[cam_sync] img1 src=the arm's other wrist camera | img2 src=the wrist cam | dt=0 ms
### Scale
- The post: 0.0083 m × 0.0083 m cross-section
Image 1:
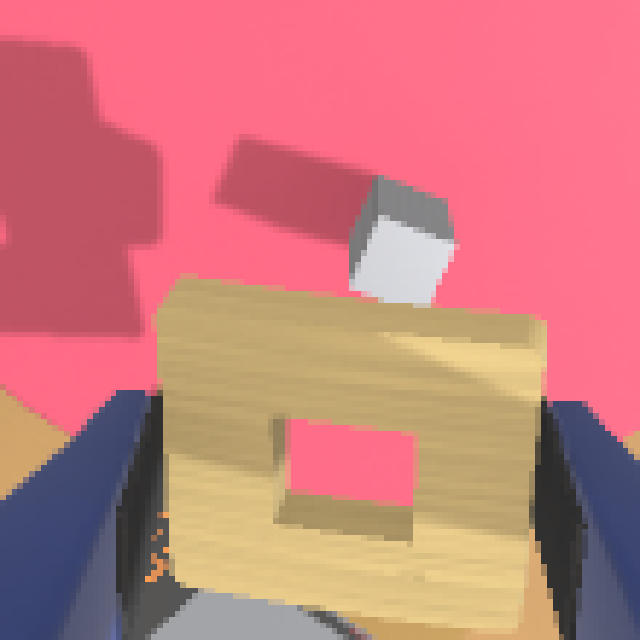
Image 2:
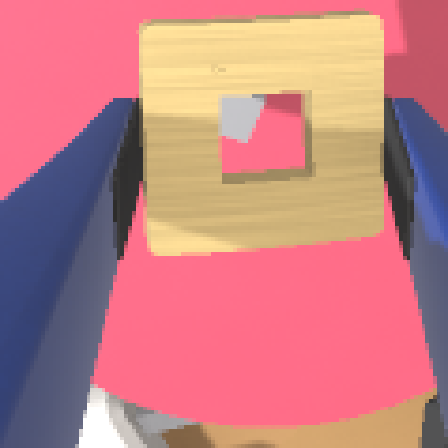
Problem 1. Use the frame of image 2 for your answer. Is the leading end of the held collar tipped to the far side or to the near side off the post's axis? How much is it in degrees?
far side, 12 degrees

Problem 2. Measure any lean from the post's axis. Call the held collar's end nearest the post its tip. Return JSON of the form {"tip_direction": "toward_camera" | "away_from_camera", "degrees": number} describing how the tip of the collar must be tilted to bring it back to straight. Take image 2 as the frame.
{"tip_direction": "toward_camera", "degrees": 12}
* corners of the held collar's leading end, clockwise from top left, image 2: (137, 19), (370, 8), (372, 223), (145, 243)
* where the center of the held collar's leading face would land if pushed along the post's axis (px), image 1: (354, 346)

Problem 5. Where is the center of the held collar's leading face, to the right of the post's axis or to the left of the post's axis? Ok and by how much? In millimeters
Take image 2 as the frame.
right, 4 mm

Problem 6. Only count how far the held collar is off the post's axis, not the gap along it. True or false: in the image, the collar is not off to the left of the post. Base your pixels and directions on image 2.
True
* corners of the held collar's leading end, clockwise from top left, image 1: (173, 272), (549, 315), (524, 597), (188, 550)
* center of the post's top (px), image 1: (402, 266)
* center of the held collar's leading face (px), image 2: (259, 128)
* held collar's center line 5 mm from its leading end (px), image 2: (267, 138)
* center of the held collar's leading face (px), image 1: (355, 446)
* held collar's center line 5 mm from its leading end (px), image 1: (342, 480)

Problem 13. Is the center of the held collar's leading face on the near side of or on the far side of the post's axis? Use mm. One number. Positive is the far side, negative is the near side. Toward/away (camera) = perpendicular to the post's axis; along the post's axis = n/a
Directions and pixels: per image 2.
-9

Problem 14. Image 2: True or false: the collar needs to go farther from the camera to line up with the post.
True
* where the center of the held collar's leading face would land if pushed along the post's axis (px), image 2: (260, 64)
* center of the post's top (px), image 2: (231, 114)

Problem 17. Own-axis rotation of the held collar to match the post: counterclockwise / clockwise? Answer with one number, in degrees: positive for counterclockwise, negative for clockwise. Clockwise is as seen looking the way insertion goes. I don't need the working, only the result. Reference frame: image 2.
-20

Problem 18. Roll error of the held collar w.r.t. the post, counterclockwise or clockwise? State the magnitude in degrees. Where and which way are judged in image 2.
counterclockwise, 20 degrees

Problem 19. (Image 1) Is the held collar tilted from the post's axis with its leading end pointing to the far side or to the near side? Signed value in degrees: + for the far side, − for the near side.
-10

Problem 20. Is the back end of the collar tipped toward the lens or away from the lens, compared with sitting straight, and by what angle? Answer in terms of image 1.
Away from the lens, 10°

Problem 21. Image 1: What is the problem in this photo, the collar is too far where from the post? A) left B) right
A

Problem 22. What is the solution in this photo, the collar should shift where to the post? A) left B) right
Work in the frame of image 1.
B
